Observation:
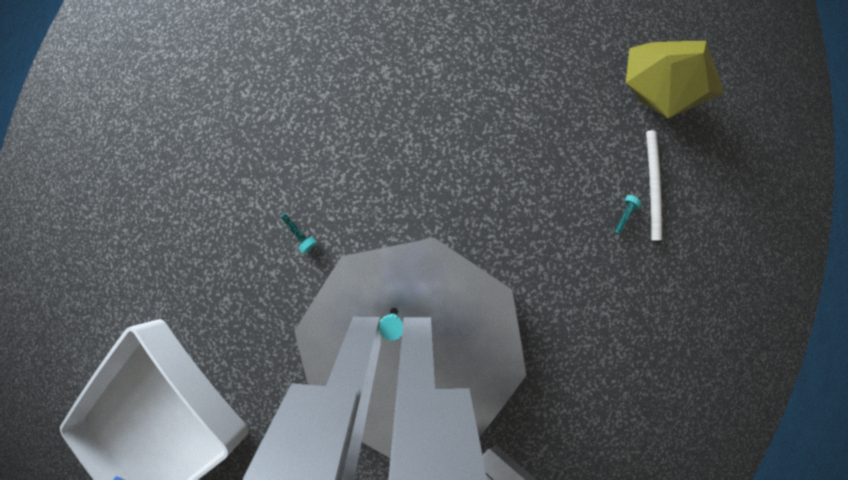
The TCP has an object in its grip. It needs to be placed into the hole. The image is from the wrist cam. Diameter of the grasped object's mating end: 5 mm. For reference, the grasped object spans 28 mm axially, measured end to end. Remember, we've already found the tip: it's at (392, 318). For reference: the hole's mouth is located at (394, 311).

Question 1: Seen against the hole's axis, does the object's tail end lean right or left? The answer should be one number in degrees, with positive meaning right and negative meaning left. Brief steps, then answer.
Tip at (392, 318)
20 mm back along its center line: (391, 325)
If it were straight, that would be at (389, 325)
The difference has a component of 1.9 px right
At about 2.04 px/mm, that's 1.9 / 2.04 = 0.9 mm
Its tail end leans asin(0.9 / 20) = 3° that way, so its tip points left
Final answer: 3
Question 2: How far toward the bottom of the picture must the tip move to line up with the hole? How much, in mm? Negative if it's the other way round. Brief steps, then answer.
Tip at (392, 318), hole at (394, 311)
Gap along the axis ≈ 18.4 mm
Pushed straight in, it lands at (394, 312)
Its miss has a component of 0.5 px toward the bottom of the picture
Scale that way ≈ 1.67 px/mm
Offset = 0.5 / 1.67 = 0.3 mm
Final answer: -0.3
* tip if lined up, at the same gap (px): (391, 317)
